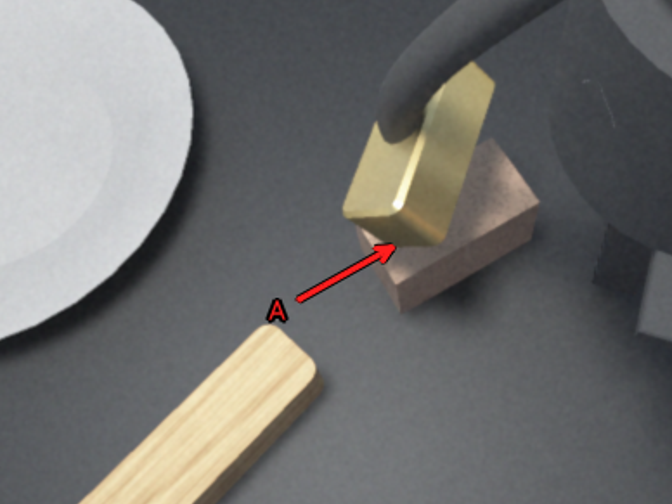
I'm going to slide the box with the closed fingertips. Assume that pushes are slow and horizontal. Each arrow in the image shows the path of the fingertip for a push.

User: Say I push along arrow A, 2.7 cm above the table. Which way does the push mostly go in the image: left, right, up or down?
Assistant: right

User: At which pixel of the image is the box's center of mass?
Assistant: (446, 226)

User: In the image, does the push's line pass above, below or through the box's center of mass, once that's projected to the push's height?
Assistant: Through it

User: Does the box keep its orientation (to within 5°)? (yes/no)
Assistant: yes
